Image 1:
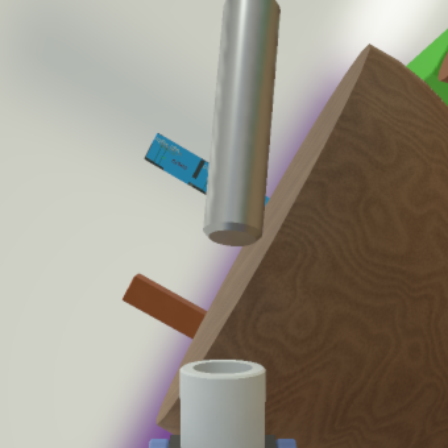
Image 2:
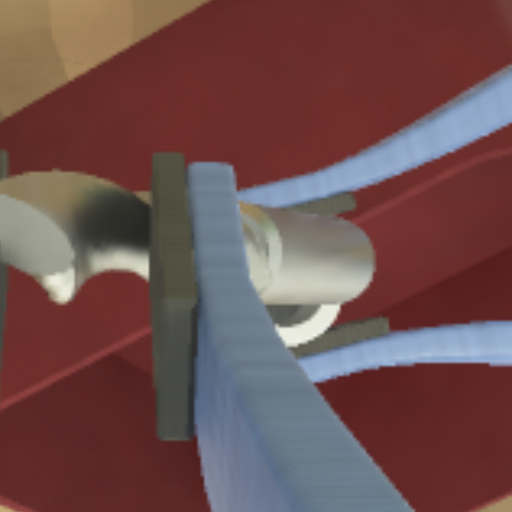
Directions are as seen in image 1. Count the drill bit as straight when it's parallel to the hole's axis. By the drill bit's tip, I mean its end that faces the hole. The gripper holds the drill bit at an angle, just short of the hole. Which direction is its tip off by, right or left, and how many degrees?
Left, 5 degrees
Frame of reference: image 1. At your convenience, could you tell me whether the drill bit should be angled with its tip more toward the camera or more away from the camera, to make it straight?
Away
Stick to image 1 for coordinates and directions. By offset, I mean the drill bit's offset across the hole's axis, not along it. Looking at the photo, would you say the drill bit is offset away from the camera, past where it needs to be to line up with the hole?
No
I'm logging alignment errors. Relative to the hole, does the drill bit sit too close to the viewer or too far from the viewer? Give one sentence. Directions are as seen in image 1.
It sits too close to the viewer.
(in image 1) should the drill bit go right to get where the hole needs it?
no
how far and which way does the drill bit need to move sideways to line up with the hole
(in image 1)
1.6 mm left
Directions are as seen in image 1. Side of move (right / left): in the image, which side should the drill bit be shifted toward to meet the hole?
Left
